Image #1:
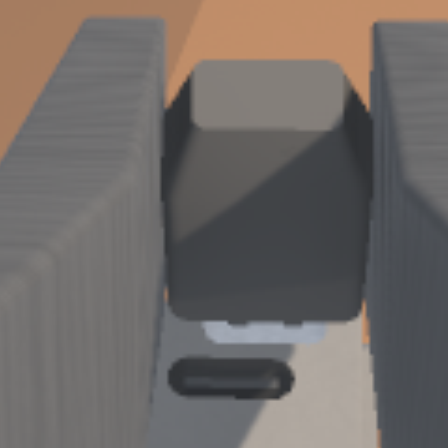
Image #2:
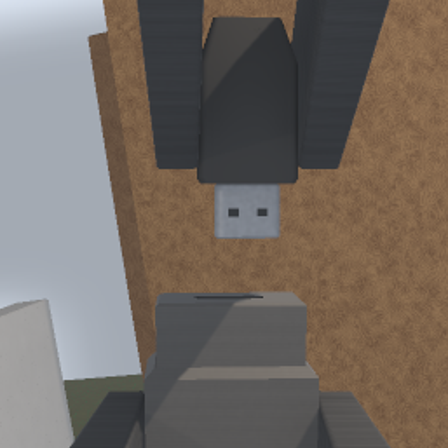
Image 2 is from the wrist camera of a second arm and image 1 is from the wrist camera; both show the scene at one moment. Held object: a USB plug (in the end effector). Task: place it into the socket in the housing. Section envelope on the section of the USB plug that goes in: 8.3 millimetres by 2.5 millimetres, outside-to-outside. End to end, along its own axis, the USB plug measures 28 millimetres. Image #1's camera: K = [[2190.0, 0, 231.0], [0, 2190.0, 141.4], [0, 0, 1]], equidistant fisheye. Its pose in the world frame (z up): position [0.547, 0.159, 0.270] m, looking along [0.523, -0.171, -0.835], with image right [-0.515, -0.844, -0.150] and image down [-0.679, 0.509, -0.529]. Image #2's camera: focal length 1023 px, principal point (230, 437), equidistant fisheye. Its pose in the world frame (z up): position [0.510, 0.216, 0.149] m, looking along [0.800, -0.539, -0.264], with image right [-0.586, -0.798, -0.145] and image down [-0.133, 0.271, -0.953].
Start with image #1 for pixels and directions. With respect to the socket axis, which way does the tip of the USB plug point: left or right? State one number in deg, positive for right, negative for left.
0
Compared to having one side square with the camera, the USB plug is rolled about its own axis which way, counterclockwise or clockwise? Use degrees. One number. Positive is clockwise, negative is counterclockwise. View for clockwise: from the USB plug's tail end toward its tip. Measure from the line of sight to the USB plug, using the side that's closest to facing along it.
0
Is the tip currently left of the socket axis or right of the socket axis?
Right
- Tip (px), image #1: (265, 329)
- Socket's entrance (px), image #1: (231, 378)
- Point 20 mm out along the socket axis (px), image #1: (228, 234)
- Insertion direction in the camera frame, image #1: [0.01, 0.55, 0.84]
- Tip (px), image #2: (247, 238)
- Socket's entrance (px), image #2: (228, 297)
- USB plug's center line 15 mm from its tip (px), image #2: (246, 121)
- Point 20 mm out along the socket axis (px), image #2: (228, 142)
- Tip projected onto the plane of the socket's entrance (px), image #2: (247, 297)
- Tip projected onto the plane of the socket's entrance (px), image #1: (264, 380)
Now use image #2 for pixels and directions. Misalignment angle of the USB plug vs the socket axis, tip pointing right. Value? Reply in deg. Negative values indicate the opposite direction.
0
